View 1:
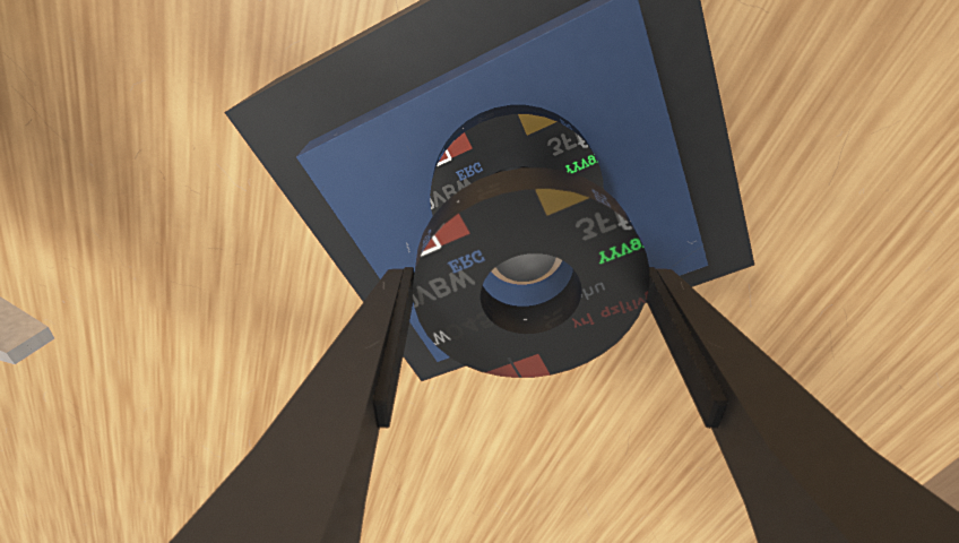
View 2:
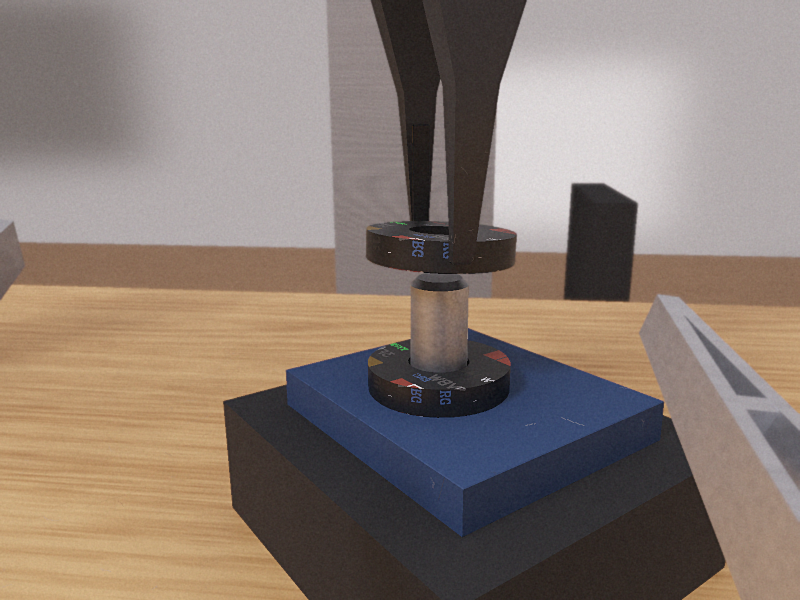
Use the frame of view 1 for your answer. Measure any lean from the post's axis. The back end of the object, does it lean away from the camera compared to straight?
Yes

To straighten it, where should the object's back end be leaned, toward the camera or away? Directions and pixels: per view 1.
It should be leaned toward the camera.
